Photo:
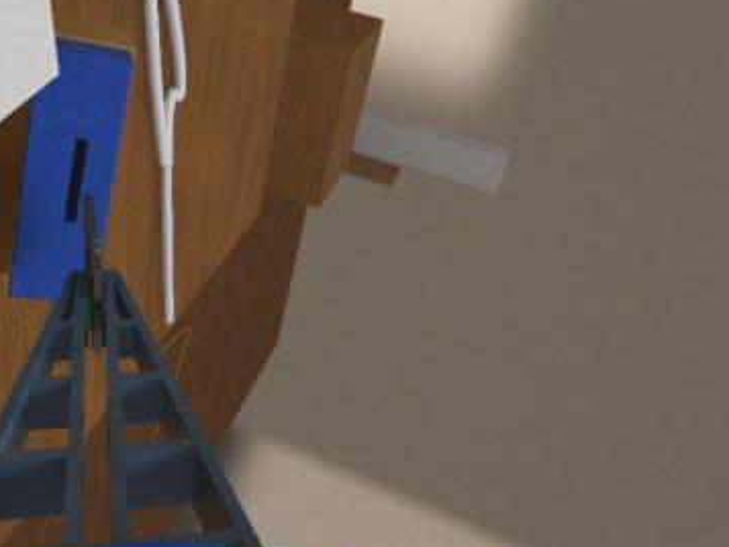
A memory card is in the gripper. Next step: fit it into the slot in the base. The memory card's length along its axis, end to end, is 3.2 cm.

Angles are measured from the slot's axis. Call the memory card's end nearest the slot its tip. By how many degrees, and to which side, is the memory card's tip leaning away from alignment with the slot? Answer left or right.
4 degrees, left
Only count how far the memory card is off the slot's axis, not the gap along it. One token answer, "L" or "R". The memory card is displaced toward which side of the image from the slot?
R
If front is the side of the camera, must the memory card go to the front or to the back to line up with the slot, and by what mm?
To the front, 7.0 mm.
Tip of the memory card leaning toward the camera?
Yes
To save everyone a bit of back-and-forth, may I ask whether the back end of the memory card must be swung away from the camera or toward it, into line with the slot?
Toward
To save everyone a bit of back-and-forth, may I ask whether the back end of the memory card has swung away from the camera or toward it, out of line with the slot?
Away
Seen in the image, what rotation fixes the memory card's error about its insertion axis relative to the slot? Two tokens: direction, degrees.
clockwise 9
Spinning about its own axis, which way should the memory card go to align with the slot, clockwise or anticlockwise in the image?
It should go clockwise.
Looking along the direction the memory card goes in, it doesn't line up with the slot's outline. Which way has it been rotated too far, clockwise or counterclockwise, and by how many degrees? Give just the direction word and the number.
counterclockwise 9
